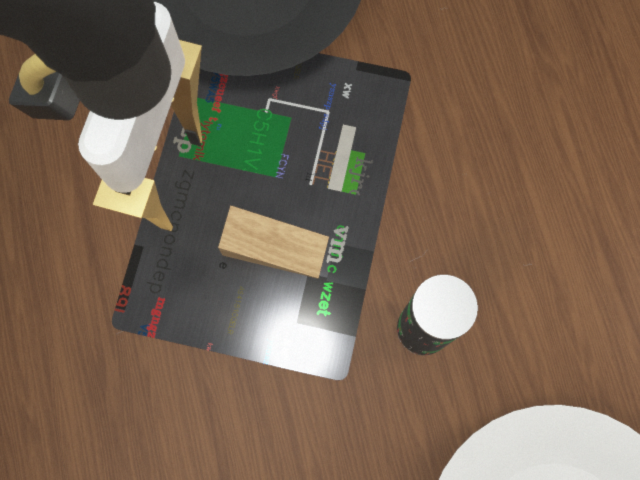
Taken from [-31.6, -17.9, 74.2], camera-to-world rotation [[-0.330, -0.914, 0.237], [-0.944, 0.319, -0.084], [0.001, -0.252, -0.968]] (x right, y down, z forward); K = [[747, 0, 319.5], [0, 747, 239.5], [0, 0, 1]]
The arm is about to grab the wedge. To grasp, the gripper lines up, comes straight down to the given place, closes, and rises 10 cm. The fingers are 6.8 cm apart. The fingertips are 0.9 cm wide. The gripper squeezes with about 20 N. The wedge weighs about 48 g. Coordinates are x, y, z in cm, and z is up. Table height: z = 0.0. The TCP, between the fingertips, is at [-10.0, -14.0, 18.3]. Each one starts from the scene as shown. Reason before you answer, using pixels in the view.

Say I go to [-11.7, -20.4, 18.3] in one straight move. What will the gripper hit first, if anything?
Path of the gripper's tip: [182, 184] to [265, 177]
Height above the table: 18.3 cm to 18.3 cm
Nothing is in the way.
Answer: Nothing

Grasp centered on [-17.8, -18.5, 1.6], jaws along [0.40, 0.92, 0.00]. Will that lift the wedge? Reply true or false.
Open fingertips: [243, 293] and [312, 298]
Their height above the table: 1.6 cm
Way in: clear.
Between the pads: nothing. They close 2.7 cm to the side of it.
Answer: false
